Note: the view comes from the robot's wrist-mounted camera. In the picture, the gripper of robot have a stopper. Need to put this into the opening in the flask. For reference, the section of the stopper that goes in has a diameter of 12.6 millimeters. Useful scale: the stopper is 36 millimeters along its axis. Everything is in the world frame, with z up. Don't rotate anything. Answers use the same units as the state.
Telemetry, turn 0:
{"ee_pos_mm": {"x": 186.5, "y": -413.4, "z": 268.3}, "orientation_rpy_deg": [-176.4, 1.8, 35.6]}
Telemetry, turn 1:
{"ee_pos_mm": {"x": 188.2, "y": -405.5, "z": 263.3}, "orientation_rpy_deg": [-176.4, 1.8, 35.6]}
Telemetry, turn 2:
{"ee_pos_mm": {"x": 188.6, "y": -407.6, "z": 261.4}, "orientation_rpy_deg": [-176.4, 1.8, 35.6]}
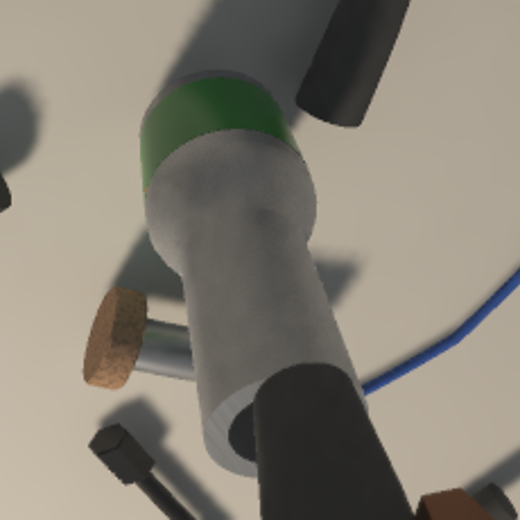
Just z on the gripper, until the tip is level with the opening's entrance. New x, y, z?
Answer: {"x": 188.6, "y": -407.6, "z": 257.8}

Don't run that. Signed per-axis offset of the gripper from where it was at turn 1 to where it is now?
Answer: {"x": 0.4, "y": -2.1, "z": -1.9}
